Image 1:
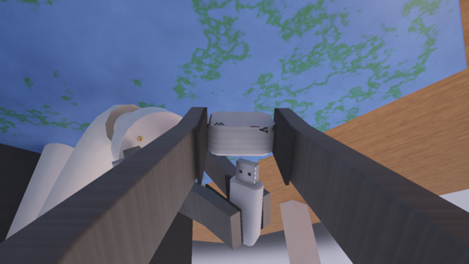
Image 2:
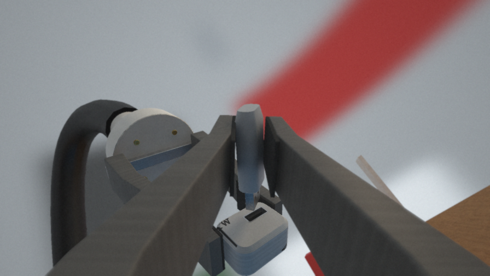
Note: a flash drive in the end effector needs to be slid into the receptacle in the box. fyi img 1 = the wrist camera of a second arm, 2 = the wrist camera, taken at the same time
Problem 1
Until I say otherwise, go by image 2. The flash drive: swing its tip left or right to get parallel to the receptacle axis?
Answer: left
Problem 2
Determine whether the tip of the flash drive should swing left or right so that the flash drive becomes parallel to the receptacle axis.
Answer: left
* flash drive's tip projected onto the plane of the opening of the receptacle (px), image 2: [253, 213]
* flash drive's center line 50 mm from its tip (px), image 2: [248, 110]
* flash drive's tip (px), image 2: [253, 203]
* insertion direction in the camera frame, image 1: [0.02, -0.93, -0.36]
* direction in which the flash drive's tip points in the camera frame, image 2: [0.05, 0.93, 0.36]
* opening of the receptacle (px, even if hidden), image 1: [249, 149]
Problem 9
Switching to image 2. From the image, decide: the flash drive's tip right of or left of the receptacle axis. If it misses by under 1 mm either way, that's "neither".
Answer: left
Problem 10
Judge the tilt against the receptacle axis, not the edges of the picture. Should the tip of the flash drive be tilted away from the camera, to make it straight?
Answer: Yes
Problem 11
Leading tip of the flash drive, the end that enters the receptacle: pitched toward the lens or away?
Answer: Toward the lens
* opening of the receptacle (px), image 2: [255, 214]
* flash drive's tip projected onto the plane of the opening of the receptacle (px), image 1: [248, 150]
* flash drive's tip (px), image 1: [247, 161]
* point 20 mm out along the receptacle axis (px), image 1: [247, 181]
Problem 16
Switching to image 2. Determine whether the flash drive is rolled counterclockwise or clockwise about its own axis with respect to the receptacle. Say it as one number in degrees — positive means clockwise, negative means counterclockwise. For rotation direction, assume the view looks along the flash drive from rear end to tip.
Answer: -33
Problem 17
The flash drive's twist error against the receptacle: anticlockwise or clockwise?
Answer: The twist error is anticlockwise.
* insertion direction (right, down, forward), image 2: [0.02, 0.92, 0.39]
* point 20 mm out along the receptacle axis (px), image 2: [255, 182]
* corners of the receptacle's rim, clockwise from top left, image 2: [243, 217], [261, 207], [267, 211], [249, 221]
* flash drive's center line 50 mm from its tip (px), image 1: [244, 236]
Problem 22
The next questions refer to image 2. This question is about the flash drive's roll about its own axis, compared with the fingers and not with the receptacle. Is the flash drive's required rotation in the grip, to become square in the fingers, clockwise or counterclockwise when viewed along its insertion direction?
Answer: Counterclockwise
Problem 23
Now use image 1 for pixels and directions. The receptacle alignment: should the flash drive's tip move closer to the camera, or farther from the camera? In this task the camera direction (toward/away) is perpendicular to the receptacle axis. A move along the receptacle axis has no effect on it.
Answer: farther
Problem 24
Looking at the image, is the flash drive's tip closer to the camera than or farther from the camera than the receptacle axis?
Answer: closer
